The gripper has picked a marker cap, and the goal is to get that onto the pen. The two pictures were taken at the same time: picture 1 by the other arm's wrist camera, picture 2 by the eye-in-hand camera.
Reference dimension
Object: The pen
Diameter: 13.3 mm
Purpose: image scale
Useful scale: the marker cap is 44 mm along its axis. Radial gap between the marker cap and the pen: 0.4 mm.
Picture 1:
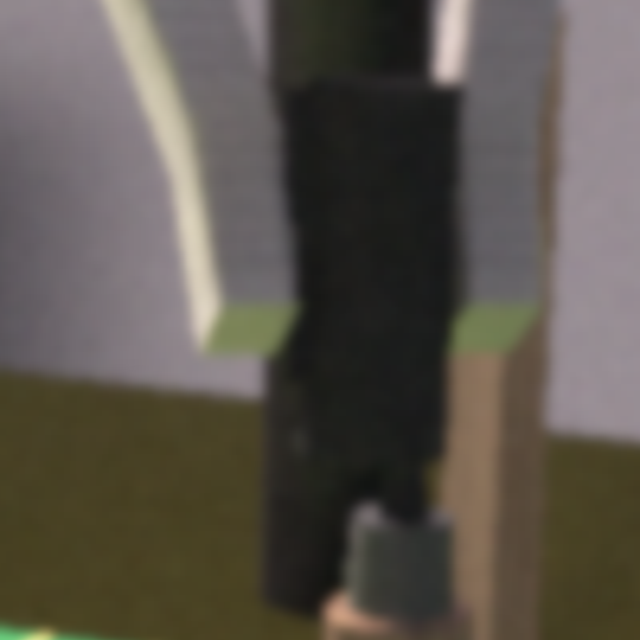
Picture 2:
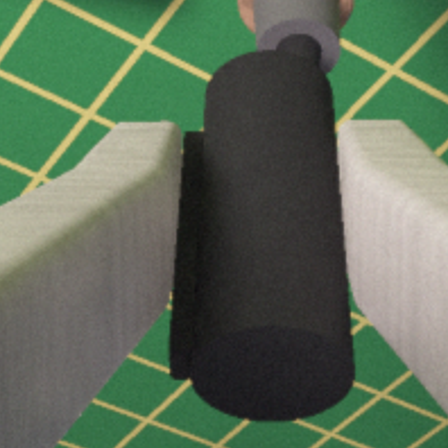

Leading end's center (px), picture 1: (373, 452)
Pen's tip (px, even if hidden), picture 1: (406, 455)
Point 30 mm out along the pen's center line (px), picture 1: (415, 206)
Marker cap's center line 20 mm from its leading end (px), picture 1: (379, 285)
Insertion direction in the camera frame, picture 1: [-0.04, 0.98, 0.17]
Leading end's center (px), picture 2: (268, 97)
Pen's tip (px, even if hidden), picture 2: (300, 86)
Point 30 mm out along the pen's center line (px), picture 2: (309, 256)
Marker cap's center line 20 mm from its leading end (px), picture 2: (270, 207)
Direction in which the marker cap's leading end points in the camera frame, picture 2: [0.01, -0.62, 0.79]
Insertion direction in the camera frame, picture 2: [0.00, -0.61, 0.79]
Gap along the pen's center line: 0.8 mm
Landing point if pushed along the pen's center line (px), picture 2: (268, 93)
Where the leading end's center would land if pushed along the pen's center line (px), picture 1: (373, 459)
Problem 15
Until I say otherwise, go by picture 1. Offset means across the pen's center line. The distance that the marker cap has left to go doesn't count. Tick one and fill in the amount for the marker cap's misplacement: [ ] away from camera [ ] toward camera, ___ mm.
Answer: Toward camera, 2.3 mm
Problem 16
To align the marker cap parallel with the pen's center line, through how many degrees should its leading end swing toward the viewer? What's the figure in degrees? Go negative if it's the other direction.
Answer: +1
